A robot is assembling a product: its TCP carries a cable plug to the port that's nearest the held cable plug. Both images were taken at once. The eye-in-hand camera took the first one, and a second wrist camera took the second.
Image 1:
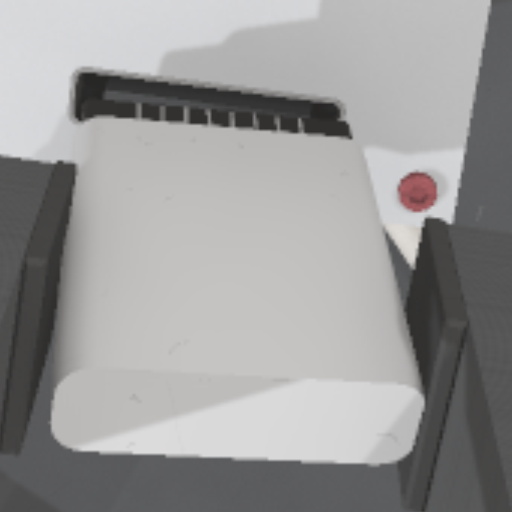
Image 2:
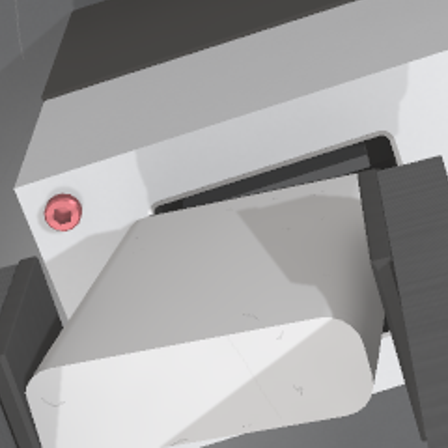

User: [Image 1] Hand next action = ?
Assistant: Tilt the cable plug's rear end 9° to the left and 8° toward the viewer, pivoting on its leading end. Turn it 3° anticlockwise, as seen from its rear end. Shift the cable plug 1.6 mm to the left. Then slide it straight in.
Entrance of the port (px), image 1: [206, 112]
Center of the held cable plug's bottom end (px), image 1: [215, 129]
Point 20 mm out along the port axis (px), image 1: [192, 184]
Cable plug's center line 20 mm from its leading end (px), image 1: [224, 230]
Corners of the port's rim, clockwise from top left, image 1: [77, 70], [341, 104], [334, 153], [72, 120]
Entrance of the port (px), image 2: [276, 192]
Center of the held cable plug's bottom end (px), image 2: [267, 213]
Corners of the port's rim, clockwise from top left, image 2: [151, 208], [387, 132], [401, 176], [167, 250]
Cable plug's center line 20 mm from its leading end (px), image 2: [242, 275]
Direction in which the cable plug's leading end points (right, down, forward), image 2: [0.14, -0.14, 0.98]
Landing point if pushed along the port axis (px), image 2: [266, 196]
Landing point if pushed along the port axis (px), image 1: [218, 112]
